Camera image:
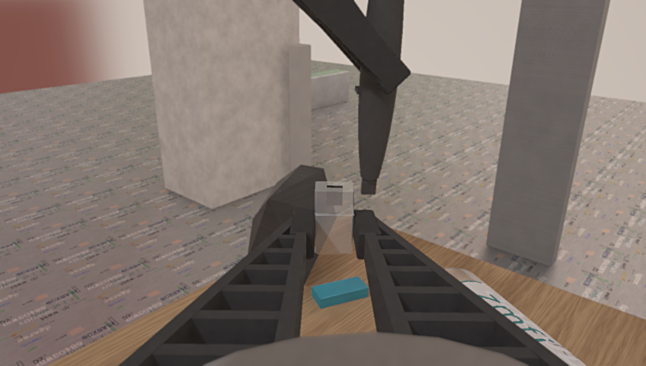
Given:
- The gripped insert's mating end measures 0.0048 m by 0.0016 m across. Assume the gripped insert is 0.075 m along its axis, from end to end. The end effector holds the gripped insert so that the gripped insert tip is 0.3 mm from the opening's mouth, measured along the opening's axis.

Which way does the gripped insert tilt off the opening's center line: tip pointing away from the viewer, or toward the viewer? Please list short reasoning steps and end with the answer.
If it were straight, the gripped insert would be seen about 69° from end-on
It's seen about 62° from end-on
Its rear end leans 69 - 62 = 7° toward the viewer, so its tip points away from the viewer
=> Away
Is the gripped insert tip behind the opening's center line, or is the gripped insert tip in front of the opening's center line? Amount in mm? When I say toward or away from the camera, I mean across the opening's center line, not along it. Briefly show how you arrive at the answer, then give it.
Tip at (367, 193), opening at (334, 186)
Gap along the axis ≈ 0.3 mm
Pushed straight in, it lands at (367, 194)
Its miss has a component of 6.7 px toward the viewer
Scale that way ≈ 1.05 px/mm
Offset = 6.7 / 1.05 = 6.4 mm
=> In front, 6.4 mm
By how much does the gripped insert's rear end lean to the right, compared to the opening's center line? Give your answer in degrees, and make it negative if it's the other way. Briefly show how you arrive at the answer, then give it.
Tip at (367, 193)
50 mm back along its center line: (382, 37)
If it were straight, that would be at (374, 35)
The difference has a component of 6.8 px to the right
At about 3.48 px/mm, that's 6.8 / 3.48 = 2.0 mm
Its rear end leans asin(2.0 / 50) = 2° that way, so its tip points to the left
=> 2
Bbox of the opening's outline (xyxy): [326, 185, 342, 187]
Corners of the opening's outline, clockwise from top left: (326, 185), (342, 185), (342, 187), (326, 187)
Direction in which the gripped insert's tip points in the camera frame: [-0.04, 0.89, 0.45]
